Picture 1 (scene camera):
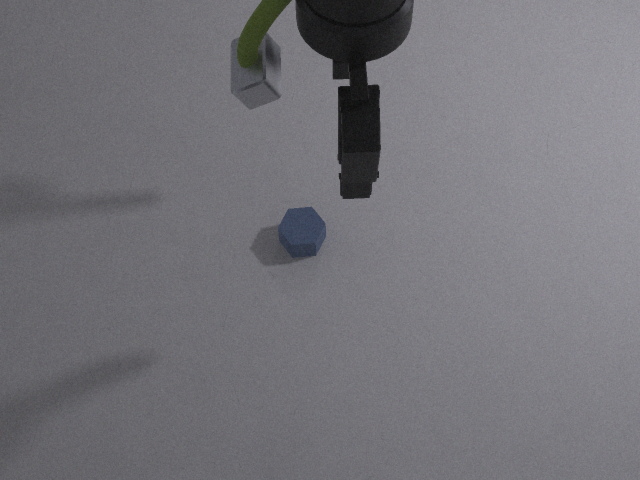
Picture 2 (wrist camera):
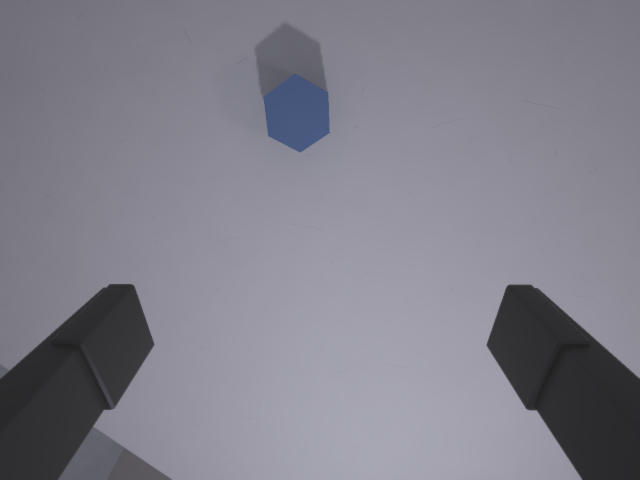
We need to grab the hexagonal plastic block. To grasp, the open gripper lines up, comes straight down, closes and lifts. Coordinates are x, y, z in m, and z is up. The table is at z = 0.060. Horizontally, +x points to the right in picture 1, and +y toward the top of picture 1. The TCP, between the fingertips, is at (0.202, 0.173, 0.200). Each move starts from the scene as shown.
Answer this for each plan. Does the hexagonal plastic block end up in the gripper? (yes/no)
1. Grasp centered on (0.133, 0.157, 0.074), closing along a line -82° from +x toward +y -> no
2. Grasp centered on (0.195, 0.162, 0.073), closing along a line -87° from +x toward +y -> no
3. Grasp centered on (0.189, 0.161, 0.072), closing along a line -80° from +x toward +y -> no
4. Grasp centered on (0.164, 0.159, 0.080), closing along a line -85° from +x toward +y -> yes
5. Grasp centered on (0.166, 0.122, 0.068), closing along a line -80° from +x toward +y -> no
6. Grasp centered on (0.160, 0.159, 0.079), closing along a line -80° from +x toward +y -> yes
